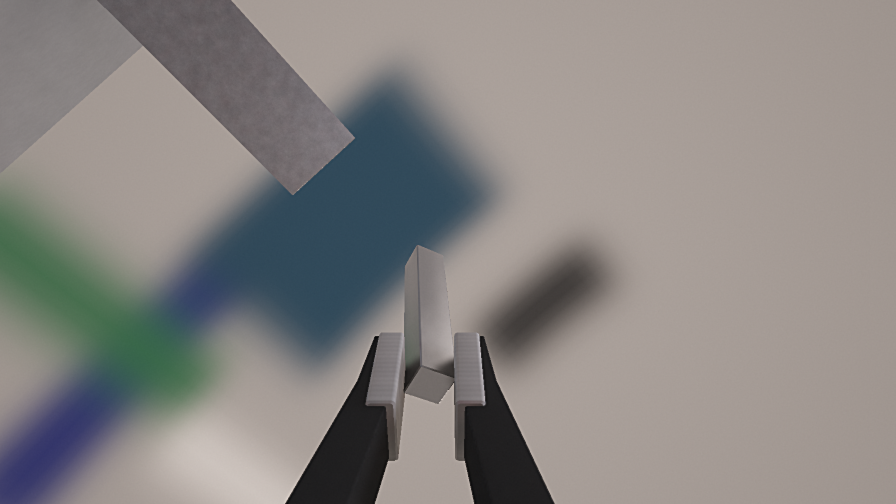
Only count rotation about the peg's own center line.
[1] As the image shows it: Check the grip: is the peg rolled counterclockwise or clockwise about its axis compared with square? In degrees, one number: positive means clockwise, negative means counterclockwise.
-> 28

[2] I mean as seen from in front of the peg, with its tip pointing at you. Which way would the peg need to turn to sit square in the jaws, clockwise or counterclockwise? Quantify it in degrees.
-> clockwise, 28°
